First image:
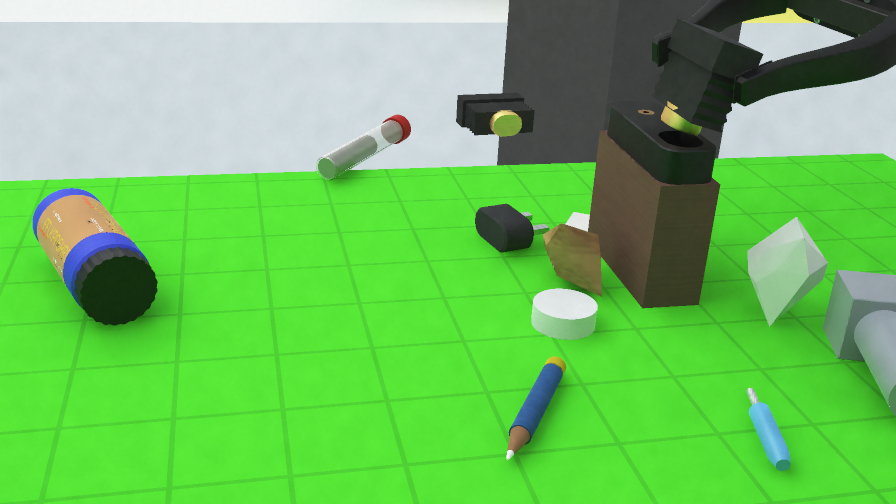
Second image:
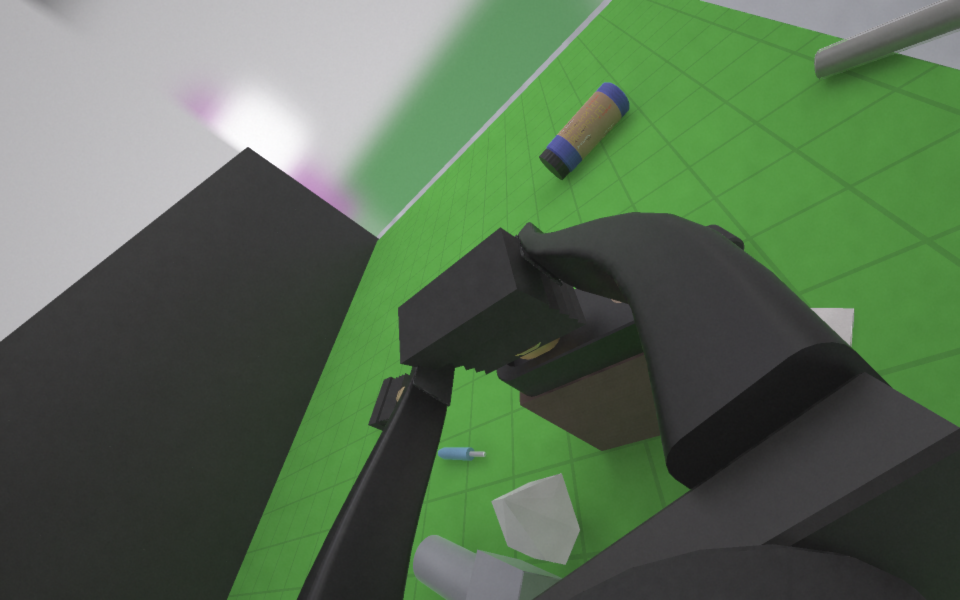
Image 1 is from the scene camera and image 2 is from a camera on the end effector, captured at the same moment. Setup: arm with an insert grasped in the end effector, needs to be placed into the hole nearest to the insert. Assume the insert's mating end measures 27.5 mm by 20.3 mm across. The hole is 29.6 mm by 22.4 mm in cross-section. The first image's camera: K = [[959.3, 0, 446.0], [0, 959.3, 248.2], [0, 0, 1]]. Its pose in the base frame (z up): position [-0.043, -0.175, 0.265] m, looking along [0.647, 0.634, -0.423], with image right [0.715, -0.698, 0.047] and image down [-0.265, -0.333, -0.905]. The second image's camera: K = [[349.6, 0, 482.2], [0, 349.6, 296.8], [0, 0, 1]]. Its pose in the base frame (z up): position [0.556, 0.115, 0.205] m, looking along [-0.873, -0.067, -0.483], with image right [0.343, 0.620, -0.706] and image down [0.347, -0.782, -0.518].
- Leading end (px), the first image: [678, 126]
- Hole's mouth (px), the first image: [680, 138]
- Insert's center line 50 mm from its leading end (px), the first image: [715, 44]
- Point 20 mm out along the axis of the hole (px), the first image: [686, 104]
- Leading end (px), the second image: [537, 334]
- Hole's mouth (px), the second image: [525, 342]
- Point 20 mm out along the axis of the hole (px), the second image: [497, 322]
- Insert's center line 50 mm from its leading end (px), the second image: [457, 304]
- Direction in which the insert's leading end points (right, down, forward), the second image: [0.68, 0.30, 0.67]
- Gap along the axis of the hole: 4 mm
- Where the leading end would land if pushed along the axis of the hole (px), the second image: [542, 338]
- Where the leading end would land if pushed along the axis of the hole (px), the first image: [677, 133]

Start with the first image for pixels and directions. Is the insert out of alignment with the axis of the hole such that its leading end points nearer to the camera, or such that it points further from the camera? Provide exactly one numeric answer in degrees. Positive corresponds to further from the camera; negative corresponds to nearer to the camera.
-8.1

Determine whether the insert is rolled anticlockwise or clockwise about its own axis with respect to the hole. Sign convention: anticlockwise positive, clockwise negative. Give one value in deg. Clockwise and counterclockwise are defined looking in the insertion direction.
0.7

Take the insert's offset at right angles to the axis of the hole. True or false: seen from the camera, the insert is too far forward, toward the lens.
False

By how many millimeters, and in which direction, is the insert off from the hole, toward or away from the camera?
10 mm away from the camera

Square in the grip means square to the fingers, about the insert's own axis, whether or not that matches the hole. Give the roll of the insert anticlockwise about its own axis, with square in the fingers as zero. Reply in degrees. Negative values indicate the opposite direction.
-19.4

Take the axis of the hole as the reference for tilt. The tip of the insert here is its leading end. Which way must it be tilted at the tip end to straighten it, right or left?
right

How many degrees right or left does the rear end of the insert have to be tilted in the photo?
14.6° left.
